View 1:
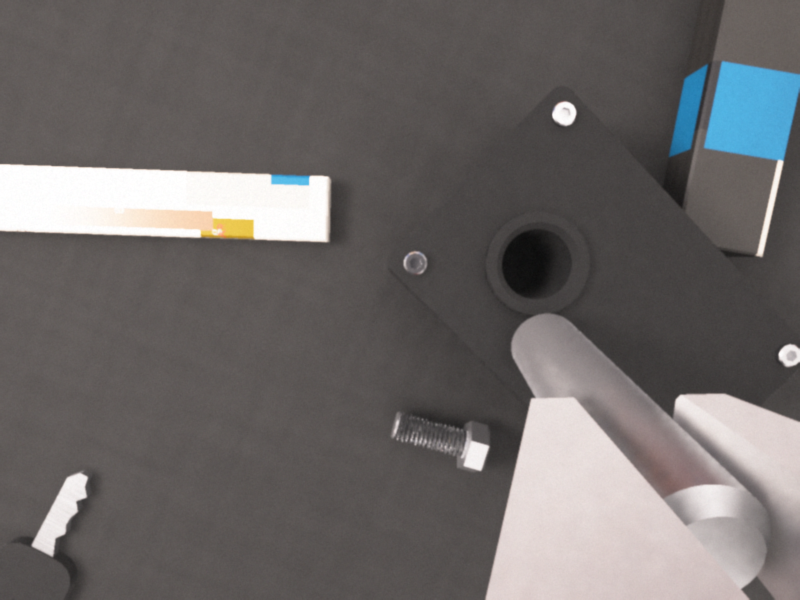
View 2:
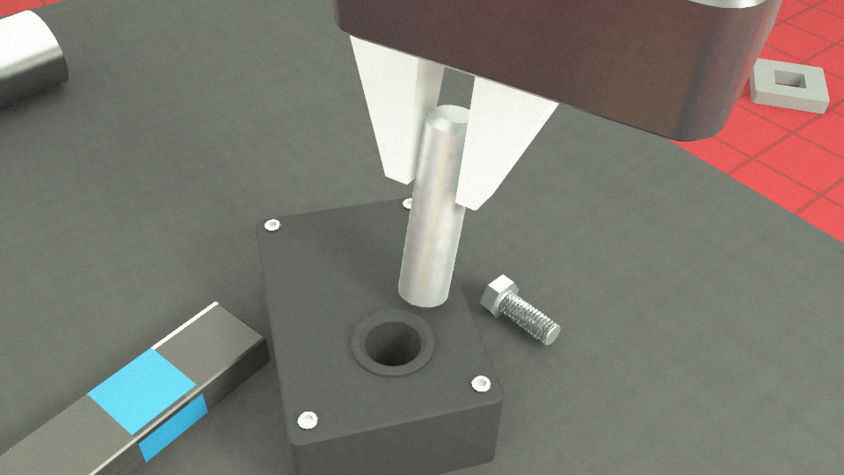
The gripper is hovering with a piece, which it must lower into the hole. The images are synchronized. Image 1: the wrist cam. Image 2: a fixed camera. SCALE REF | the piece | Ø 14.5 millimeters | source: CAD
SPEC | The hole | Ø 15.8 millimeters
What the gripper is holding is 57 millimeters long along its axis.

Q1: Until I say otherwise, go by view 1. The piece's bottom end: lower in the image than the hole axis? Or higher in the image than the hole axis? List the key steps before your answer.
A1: Tip at x=542, y=341, hole at x=538, y=264
Gap along the axis ≈ 1.2 mm
Pushed straight in, it lands at x=540, y=340
Its miss has a component of 73.0 px down in the image
Scale that way ≈ 4.5 px/mm
Offset = 73.0 / 4.5 = 16.2 mm
Answer: Lower
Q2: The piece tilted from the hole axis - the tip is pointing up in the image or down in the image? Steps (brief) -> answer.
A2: Tip at x=542, y=341
50 mm back along its center line: x=670, y=506
If it were straight, that would be at x=690, y=422
The difference has a component of 89.2 px down in the image
At about 8.73 px/mm, that's 89.2 / 8.73 = 10.2 mm
Its back end leans asin(10.2 / 50) = 12° that way, so its tip points up in the image
Answer: Up
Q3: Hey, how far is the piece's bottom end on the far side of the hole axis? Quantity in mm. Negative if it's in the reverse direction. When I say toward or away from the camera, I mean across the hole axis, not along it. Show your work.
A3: View 1: tip at x=542, y=341, hole at x=538, y=264
View 2: tip at x=422, y=296, hole at x=393, y=339
Let g be the gap along the axis, d the offset away from view 1's camera, and s the offset downward in view 1
s ≈ 16.2 mm
In view 1 it looks 1.4 mm out along the axis: 0.31 g + 0.92 d - 0.24 s = 1.4
In view 2 it looks 12.2 mm out along the axis: 0.64 g + 0.57 d + 0.52 s = 12.2
Solving: g = 1.1 mm, d = 5.4 mm
Answer: 5.4
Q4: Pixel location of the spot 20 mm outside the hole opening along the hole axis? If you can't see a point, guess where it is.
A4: x=575, y=265
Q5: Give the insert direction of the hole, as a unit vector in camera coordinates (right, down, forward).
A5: [-0.01, -0.09, 1.00]
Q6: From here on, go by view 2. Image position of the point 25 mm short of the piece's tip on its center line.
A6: x=435, y=223
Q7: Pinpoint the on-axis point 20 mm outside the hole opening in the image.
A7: x=392, y=289
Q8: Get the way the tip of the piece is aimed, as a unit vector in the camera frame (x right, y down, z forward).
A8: [-0.14, 0.83, 0.54]
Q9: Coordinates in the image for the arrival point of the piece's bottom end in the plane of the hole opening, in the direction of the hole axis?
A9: x=422, y=299
